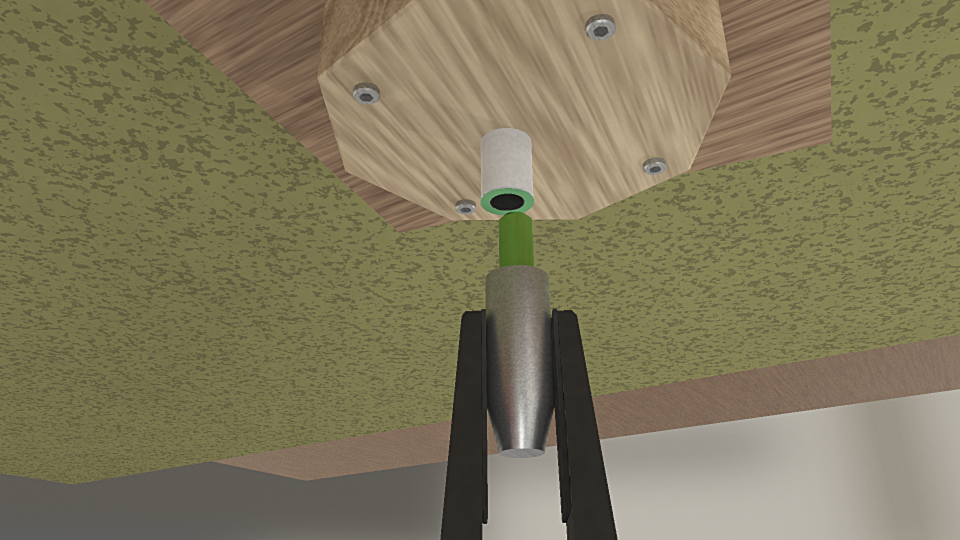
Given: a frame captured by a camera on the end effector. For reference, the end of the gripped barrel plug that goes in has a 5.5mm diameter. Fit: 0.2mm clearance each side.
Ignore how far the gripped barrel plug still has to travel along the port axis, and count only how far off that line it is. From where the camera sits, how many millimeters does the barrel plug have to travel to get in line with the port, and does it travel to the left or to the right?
1.3 mm, to the left
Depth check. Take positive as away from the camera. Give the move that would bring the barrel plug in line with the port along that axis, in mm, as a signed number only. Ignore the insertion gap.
+3.8
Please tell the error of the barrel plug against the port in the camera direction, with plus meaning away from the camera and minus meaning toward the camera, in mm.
-3.8 mm
